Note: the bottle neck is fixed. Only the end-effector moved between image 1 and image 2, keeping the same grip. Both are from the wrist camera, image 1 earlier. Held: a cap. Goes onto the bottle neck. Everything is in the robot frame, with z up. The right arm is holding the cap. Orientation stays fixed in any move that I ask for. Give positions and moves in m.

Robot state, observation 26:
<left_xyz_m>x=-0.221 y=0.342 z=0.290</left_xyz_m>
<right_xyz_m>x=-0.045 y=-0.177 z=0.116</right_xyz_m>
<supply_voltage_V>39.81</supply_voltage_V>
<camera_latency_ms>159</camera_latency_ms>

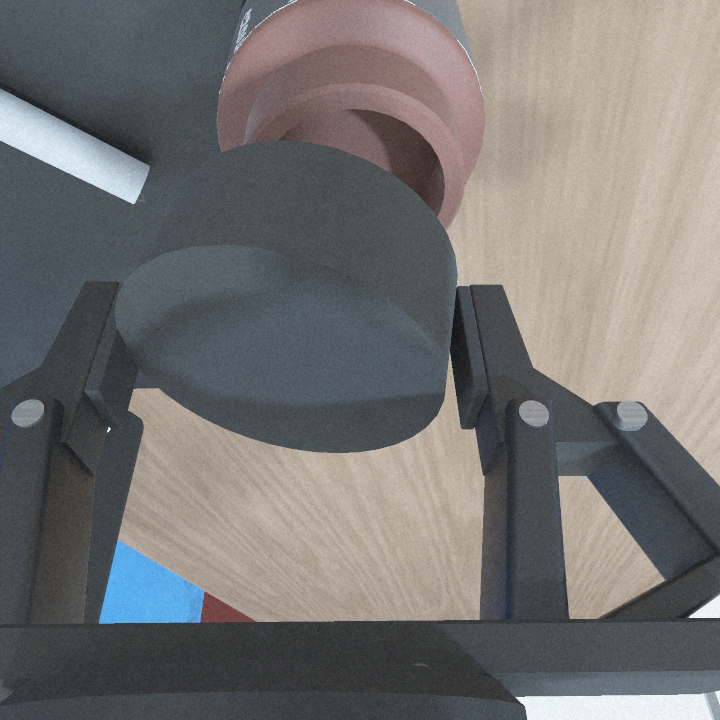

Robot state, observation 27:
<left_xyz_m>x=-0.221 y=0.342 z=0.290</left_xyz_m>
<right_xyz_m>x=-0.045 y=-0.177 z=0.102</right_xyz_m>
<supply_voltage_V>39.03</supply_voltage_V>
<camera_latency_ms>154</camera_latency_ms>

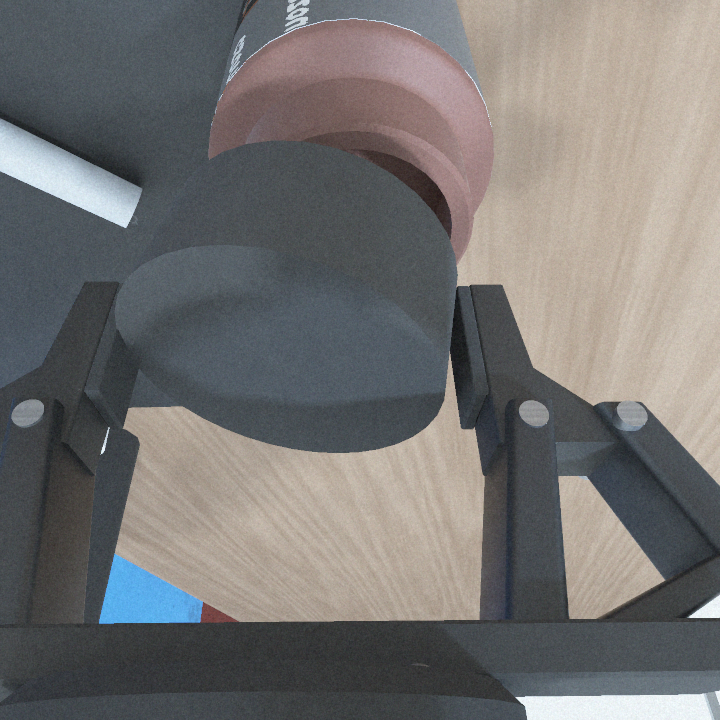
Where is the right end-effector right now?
x=-0.045 y=-0.177 z=0.102

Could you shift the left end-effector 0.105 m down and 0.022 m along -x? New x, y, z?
x=-0.243 y=0.342 z=0.185
